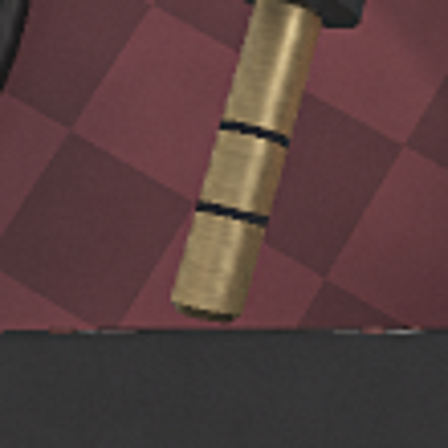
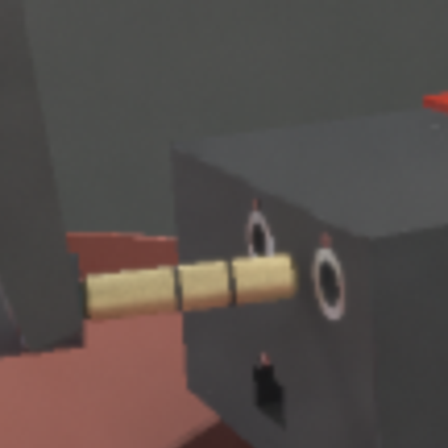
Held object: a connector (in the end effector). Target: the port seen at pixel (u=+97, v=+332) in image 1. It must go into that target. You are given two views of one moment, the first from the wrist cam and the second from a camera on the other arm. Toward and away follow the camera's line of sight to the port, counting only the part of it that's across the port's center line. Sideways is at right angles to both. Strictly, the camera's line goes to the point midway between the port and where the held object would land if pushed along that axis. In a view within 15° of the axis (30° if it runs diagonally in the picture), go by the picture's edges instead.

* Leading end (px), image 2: x=295, y=275
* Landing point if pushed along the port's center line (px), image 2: x=303, y=274
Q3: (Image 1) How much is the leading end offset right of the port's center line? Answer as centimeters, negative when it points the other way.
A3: 0.87
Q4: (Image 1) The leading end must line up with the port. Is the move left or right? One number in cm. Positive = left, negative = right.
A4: 0.87
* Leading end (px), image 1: x=203, y=317
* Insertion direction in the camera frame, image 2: [0.86, -0.11, 0.51]
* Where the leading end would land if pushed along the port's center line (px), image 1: x=202, y=332
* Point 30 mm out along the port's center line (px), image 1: x=122, y=6
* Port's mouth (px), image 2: x=329, y=283
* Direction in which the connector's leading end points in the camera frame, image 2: [0.95, -0.07, 0.30]
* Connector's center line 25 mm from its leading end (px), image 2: x=118, y=295
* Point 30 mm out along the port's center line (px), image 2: x=118, y=325
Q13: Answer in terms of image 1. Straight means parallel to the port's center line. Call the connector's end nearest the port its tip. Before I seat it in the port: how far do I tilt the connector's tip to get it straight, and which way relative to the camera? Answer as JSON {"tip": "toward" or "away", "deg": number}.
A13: {"tip": "toward", "deg": 5}
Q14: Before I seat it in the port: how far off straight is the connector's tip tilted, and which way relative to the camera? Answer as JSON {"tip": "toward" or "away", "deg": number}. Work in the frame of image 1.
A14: {"tip": "away", "deg": 5}
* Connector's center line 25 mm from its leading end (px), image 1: x=277, y=53
